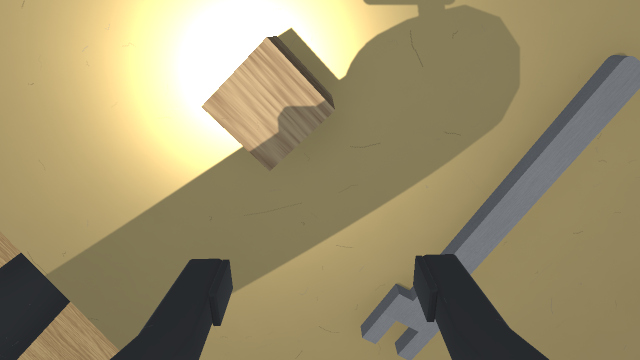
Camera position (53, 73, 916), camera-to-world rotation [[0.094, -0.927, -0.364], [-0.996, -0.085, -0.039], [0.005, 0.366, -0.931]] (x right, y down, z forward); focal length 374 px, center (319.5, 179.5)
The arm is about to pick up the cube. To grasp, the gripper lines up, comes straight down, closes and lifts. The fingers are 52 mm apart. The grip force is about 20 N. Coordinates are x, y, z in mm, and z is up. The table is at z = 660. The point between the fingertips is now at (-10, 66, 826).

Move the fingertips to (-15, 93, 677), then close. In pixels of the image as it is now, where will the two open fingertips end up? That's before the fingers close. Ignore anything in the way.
(238, 141) and (317, 139)

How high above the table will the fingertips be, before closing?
17 mm

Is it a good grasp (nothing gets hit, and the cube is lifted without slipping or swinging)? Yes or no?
No
